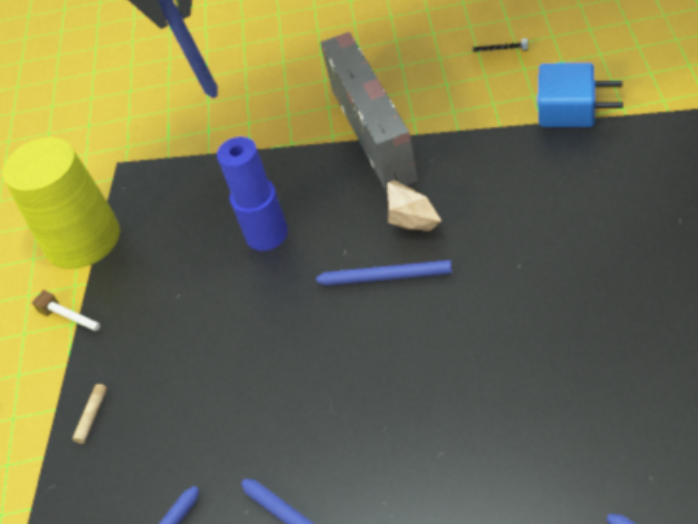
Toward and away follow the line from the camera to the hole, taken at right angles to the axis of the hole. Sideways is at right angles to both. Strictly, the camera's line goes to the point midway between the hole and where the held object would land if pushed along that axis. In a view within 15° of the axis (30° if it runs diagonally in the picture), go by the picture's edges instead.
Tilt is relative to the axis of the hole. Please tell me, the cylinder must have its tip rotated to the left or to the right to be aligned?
To the left.
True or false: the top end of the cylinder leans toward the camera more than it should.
False
